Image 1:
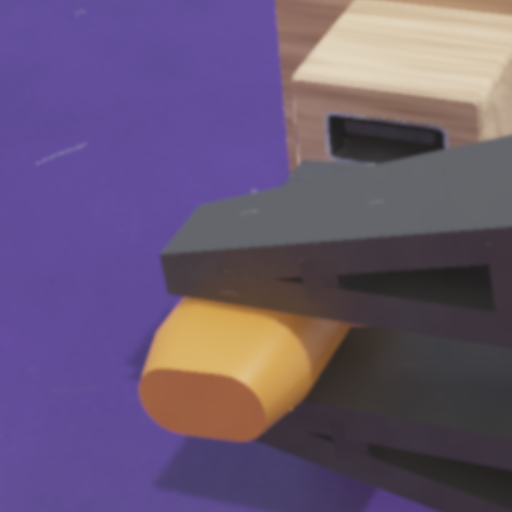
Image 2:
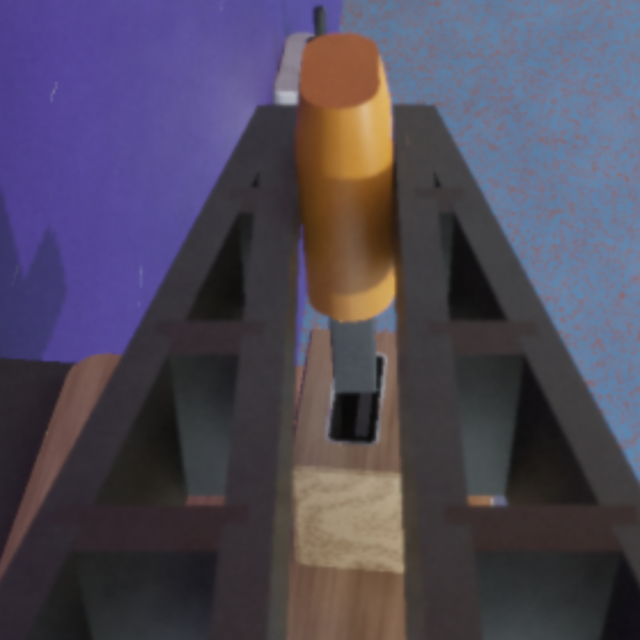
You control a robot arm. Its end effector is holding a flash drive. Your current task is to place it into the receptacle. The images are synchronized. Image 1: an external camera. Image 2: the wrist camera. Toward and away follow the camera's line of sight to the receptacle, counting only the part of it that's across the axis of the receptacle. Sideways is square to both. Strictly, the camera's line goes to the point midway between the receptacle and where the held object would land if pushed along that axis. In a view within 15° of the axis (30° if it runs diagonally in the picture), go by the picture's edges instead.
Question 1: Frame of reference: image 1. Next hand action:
Roll the flash drive 6° clockwise, as seen from its tail end. Then slide it straight in.
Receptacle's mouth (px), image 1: (386, 143)
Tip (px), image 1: (359, 181)
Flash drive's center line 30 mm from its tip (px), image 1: (236, 356)
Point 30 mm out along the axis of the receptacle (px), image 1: (273, 304)
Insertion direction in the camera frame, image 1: [0.39, -0.47, 0.79]
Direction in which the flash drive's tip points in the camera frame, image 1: [0.40, -0.49, 0.78]
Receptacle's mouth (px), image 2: (357, 396)
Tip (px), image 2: (355, 351)
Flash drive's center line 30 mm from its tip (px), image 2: (343, 132)
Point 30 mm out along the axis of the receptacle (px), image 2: (352, 196)
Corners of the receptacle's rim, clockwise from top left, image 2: (340, 352), (384, 355), (375, 443), (327, 440)
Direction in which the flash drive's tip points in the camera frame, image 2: [0.04, 0.79, 0.62]
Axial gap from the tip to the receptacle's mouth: 0.74 cm
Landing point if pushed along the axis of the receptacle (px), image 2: (356, 395)
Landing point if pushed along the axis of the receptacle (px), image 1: (385, 144)
